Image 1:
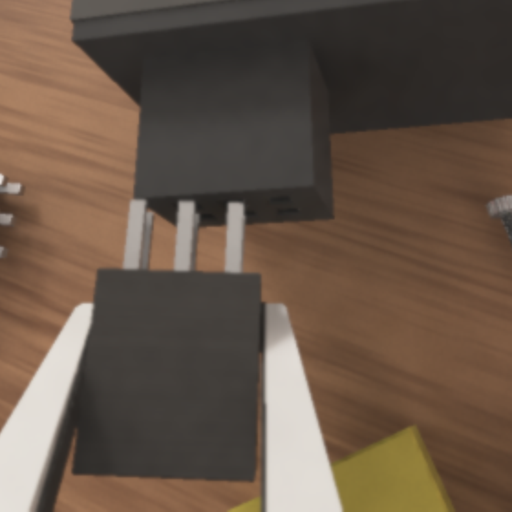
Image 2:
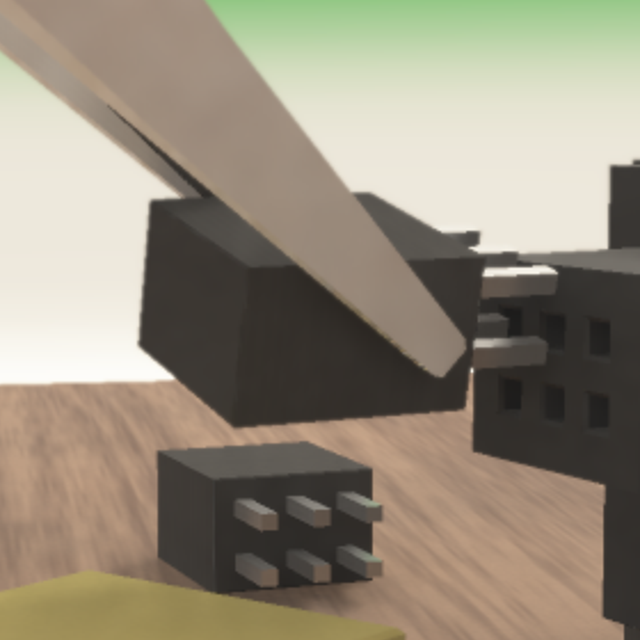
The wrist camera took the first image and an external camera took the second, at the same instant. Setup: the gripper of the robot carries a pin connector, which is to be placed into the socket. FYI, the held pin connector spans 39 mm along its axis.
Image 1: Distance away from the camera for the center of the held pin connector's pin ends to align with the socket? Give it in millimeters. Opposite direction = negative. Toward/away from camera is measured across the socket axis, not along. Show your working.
Image 1: tip at (190, 209), socket at (238, 209)
Image 2: tip at (506, 292), socket at (551, 368)
Let g be the gap along the axis, d the offset away from image 1's camera, and s the offset to the right in image 1
s ≈ -8.5 mm
In image 1 it looks 0.1 mm out along the axis: 0.97 g + 0.25 d + 0.01 s = 0.1
In image 2 it looks -8.8 mm across the axis (down is positive): 0.9 d + 0.44 s = -8.8
Solving: g = 1.6 mm, d = -5.6 mm
So: 5.6
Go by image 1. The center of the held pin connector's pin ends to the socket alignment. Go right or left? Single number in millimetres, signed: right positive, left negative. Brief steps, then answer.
Tip at (190, 209), socket at (238, 209)
Gap along the axis ≈ 1.6 mm
Pushed straight in, it lands at (190, 200)
Its miss has a component of 48.7 px left
Scale that way ≈ 5.74 px/mm
Offset = 48.7 / 5.74 = 8.5 mm
So: 8.5
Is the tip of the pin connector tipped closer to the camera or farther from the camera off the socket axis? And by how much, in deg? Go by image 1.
closer, 1 degree
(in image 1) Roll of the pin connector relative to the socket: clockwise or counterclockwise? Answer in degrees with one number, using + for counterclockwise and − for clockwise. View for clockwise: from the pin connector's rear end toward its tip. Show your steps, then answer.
Across its tip, its midline runs from (136, 208) to (244, 211)
Matched to the socket, that would run from (139, 211) to (242, 208)
So it's rolled about 13° clockwise
So: -13
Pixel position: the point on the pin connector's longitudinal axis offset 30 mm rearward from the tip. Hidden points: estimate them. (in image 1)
(175, 405)
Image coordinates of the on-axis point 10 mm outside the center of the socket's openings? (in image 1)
(238, 266)
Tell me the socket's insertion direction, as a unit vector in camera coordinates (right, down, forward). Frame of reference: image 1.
[0.00, -0.90, 0.43]
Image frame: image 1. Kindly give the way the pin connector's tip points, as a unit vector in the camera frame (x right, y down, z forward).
[0.03, -0.91, 0.42]
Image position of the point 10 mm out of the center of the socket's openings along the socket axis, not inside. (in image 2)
(475, 374)
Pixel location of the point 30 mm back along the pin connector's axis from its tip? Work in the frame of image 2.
(265, 305)
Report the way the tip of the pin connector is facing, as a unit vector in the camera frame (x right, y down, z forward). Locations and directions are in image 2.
[0.90, -0.06, 0.42]
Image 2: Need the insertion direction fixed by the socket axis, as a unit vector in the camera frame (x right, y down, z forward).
[0.89, -0.06, 0.46]
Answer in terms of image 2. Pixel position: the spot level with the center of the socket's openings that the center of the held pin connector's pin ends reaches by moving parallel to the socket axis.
(518, 292)
